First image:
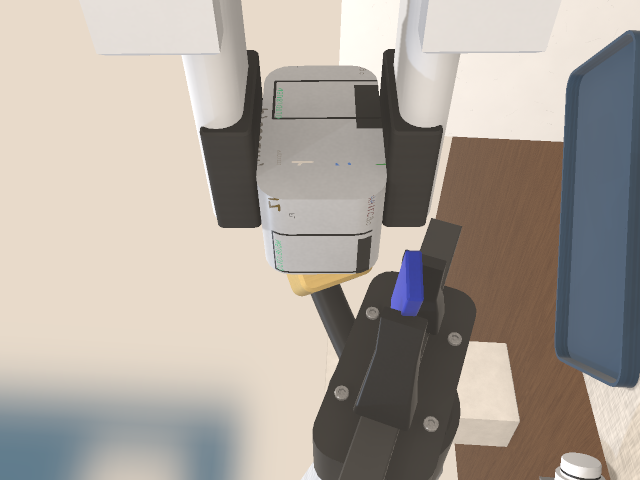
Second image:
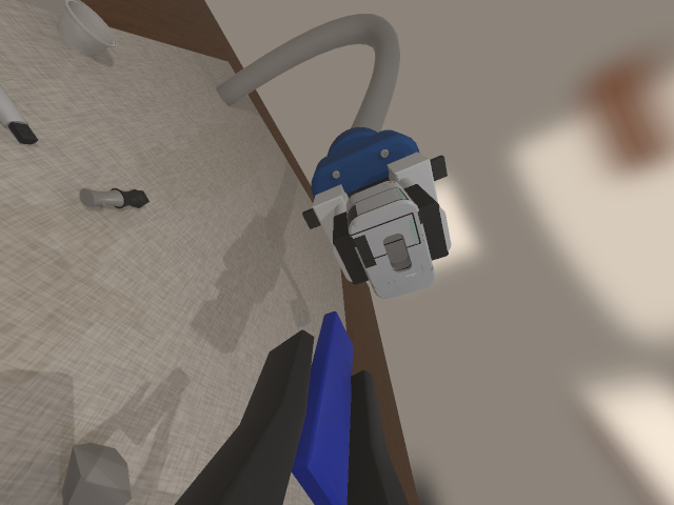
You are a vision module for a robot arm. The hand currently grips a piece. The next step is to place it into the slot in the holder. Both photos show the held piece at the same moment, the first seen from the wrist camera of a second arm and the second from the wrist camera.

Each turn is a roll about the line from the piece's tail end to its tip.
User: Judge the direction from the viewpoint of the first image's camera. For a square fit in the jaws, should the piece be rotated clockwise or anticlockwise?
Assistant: Clockwise
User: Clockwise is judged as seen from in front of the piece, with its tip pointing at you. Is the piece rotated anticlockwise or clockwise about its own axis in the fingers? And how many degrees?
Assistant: 20 degrees anticlockwise
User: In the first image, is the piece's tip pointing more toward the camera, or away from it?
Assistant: Toward
